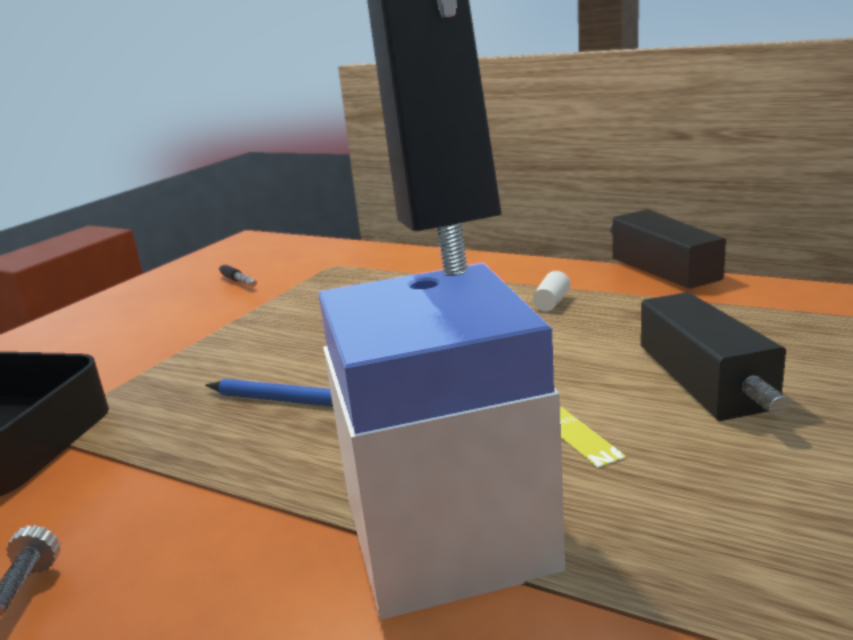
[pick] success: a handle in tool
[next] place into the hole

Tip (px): x=455, y=272
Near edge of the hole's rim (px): x=423, y=288
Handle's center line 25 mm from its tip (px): x=446, y=208
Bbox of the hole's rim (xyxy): [409, 278, 437, 288]
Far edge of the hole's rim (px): x=423, y=278
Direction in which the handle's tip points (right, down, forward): [0.15, 0.94, 0.30]

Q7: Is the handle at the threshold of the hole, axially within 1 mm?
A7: Yes
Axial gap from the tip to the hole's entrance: 1 mm
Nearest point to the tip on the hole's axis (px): x=423, y=281
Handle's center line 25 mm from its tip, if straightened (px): x=450, y=209
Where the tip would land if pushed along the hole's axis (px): x=455, y=274

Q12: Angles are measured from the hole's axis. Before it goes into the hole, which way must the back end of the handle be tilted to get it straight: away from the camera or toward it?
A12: The back end must be tilted 6° toward the camera.

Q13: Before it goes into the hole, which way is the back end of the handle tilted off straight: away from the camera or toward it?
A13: The back end is tilted 6° away from the camera.

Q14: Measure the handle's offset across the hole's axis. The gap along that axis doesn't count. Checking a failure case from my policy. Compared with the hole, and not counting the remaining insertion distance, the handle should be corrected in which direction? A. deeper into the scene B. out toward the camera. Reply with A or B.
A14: B

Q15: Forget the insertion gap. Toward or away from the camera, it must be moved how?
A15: Toward the camera
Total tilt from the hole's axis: 7 degrees
